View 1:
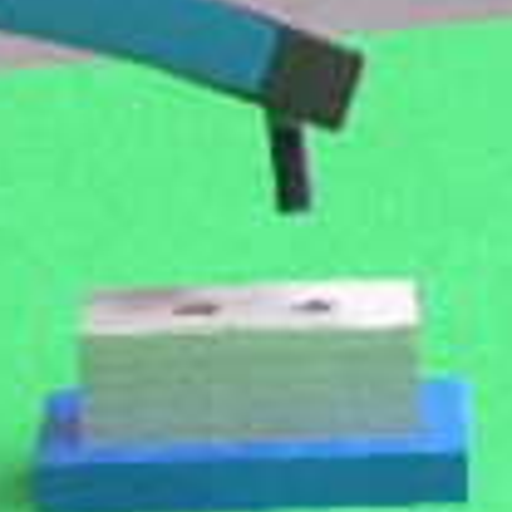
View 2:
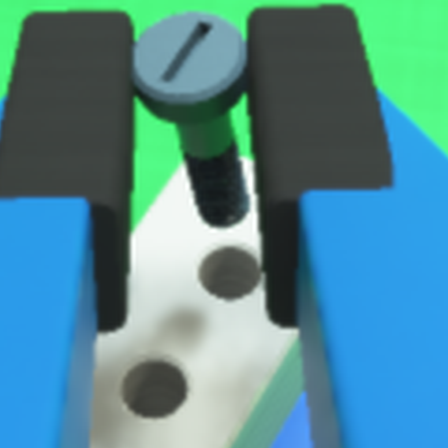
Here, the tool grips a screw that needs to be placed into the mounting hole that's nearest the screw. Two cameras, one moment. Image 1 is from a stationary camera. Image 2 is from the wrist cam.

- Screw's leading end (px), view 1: (295, 211)
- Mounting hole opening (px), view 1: (310, 304)
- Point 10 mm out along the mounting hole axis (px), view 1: (308, 240)
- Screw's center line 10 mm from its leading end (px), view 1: (287, 145)
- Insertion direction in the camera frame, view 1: [-0.01, 0.94, 0.35]
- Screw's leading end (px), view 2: (224, 207)
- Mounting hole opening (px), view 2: (229, 270)
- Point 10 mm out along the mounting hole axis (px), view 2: (230, 221)
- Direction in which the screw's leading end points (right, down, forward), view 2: [0.13, 0.59, 0.80]
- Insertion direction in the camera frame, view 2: [-0.01, 0.61, 0.79]
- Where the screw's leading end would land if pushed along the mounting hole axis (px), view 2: (224, 281)
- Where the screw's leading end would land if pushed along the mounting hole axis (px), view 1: (299, 305)
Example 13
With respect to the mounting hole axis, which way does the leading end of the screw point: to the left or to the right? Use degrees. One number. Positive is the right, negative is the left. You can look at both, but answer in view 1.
+4.3
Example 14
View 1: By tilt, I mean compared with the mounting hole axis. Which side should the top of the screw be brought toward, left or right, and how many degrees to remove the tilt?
Right, 4.3°
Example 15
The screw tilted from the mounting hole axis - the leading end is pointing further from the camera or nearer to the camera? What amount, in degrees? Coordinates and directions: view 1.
6.6° nearer
